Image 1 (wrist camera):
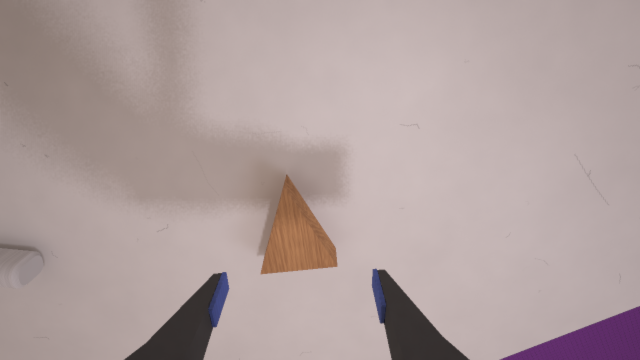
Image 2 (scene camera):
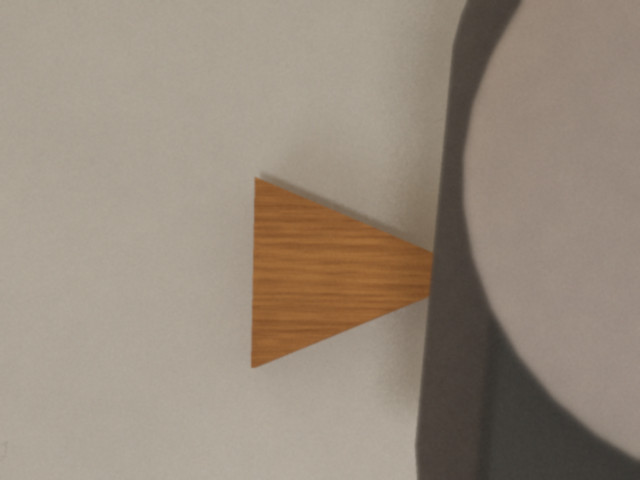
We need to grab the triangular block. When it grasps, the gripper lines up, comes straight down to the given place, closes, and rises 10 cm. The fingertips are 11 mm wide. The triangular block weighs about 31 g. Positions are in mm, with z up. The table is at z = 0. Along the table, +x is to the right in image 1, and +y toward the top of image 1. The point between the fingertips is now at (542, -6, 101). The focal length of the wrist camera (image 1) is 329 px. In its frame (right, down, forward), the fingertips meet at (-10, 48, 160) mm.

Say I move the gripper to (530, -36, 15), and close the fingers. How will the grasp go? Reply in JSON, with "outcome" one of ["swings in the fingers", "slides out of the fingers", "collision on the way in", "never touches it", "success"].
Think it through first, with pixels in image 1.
Open fingertips: (244, 231) and (336, 229)
Their height above the table: 15 mm
Way in: clear.
The fingers overlap it by 9 mm from their tips.
Width at the pads: 38 mm
Once gripped, the pads press on it about 25° from head-on.
Weight: about 31 g
Center of mass: (295, 236), 7 mm horizontally from the middle of where it's gripped
The pads can hold that.
Answer: {"outcome": "success"}

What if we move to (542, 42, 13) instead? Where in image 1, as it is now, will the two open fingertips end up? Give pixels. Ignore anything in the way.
(251, 132) and (356, 130)

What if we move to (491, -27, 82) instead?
(148, 286) and (273, 284)
